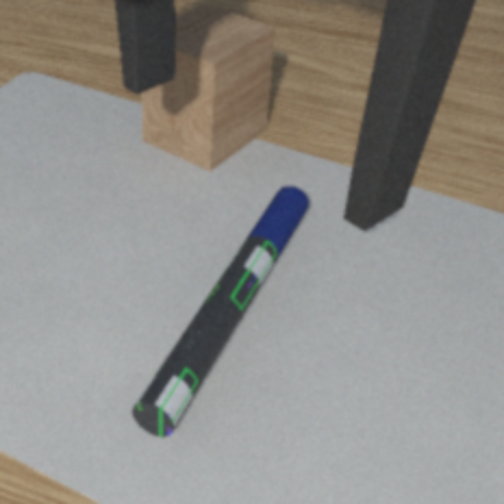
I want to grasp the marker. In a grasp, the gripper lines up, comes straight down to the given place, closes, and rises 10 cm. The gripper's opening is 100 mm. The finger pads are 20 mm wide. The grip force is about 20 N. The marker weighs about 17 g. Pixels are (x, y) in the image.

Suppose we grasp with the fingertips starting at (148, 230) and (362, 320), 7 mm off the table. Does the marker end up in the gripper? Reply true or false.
true
